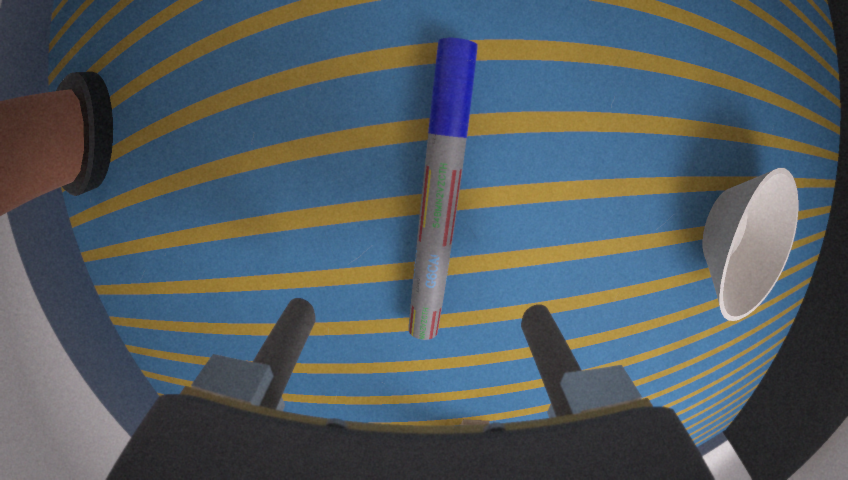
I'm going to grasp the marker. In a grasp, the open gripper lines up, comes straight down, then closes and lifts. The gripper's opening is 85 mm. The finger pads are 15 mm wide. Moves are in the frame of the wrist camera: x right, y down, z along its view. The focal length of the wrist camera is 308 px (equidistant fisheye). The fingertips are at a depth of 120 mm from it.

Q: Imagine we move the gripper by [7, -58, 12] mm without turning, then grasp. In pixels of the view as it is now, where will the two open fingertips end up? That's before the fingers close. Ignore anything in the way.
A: [338, 178] and [528, 184]

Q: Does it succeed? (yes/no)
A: yes

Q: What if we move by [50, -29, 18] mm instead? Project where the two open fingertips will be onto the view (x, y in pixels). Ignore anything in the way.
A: [435, 242] and [602, 246]

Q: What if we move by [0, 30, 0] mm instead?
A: [320, 379] and [516, 383]
